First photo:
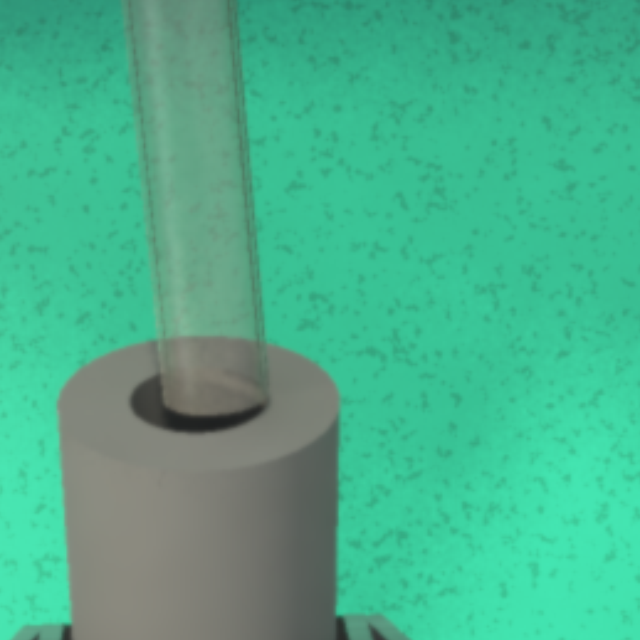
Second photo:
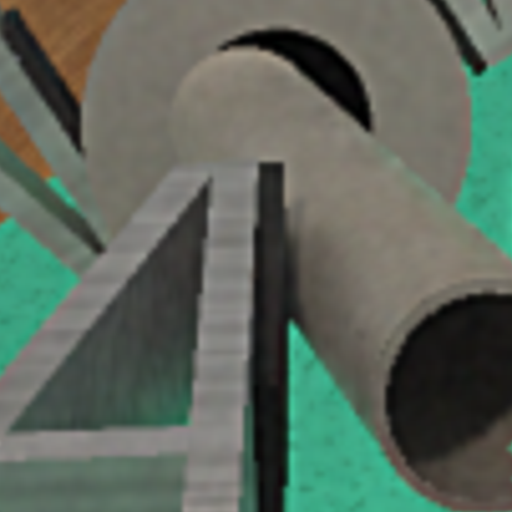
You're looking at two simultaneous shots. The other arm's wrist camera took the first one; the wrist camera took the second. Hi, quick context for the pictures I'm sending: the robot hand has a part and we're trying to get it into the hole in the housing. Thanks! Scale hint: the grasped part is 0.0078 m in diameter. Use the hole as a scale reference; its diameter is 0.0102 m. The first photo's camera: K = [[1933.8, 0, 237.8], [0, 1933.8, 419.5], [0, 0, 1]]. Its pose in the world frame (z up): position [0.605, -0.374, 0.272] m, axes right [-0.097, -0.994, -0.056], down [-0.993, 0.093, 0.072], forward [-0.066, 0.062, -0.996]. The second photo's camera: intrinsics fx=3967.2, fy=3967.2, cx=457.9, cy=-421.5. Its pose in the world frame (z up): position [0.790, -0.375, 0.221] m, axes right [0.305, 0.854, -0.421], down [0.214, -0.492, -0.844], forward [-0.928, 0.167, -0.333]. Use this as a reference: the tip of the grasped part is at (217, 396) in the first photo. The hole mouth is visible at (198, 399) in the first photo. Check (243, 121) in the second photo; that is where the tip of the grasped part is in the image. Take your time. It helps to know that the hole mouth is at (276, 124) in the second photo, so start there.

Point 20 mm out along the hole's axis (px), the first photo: (192, 143)
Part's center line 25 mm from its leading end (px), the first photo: (184, 54)
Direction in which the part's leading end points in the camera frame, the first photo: [0.09, 0.93, 0.35]
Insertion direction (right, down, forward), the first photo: [0.01, 0.87, 0.49]
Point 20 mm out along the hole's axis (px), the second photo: (262, 132)
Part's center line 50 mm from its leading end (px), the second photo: (366, 258)
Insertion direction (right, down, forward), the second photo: [-0.01, 0.12, 0.99]
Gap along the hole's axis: 1 mm
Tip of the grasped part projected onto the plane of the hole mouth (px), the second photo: (244, 120)
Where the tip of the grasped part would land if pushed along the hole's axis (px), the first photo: (217, 406)
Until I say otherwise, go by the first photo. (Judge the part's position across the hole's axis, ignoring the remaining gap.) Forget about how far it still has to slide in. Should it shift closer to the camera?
No
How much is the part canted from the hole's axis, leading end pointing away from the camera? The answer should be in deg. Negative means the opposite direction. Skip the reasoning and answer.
-9
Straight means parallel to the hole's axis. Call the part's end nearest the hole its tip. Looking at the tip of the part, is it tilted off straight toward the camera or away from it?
Toward
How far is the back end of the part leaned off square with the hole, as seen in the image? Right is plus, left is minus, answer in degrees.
-4°
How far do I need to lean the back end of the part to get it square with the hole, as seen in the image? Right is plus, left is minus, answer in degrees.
4°
